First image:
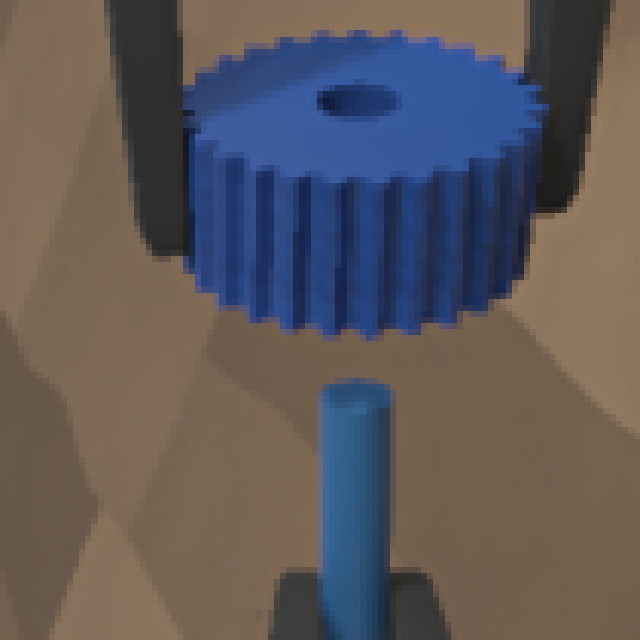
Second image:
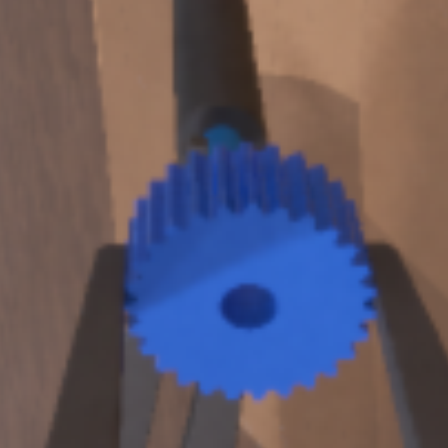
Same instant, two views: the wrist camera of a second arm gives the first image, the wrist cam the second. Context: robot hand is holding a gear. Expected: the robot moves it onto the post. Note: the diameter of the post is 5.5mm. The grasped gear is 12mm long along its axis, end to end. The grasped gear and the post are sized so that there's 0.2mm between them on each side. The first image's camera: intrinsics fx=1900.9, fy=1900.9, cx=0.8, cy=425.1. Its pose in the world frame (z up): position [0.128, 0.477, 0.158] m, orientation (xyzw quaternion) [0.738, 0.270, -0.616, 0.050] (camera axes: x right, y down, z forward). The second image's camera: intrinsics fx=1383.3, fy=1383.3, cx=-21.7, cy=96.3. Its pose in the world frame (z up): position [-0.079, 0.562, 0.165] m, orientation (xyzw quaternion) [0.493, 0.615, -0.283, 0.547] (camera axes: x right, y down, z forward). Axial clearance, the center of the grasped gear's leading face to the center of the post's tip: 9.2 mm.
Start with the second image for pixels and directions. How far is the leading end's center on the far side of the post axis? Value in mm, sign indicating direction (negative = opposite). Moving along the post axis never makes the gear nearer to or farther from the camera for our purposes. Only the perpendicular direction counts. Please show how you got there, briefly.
The second image: leading end at (242, 239), post at (229, 243)
The first image: leading end at (352, 249), post at (356, 395)
Let g be the gap along the axis, d the offset away from the second image's camera, and s the offset to the right in the second image
s ≈ 1.6 mm
In the second image it looks -0.4 mm out along the axis: 0.5 g + 0.87 d - 0.01 s = -0.4
In the first image it looks 10.9 mm out along the axis: 0.89 g - 0.44 d + 0.15 s = 10.9
Solving: g = 9.2 mm, d = -5.7 mm
So: -5.7
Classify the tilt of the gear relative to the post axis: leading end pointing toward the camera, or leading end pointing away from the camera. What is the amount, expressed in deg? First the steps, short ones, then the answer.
Leading end at (242, 239)
10 mm back along its center line: (247, 294)
If it were straight, that would be at (247, 286)
The difference has a component of 8.8 px away from the camera
At about 8.2 px/mm, that's 8.8 / 8.2 = 1.1 mm
Its back end leans asin(1.1 / 10) = 6° that way, so its leading end points toward the camera
So: 6 degrees toward
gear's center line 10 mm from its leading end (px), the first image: (357, 127)
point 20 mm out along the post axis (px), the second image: (237, 337)
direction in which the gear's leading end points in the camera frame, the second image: [0.11, -0.50, 0.86]
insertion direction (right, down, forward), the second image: [0.12, -0.40, 0.91]
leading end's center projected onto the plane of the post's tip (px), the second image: (239, 200)
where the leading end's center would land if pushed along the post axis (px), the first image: (351, 360)
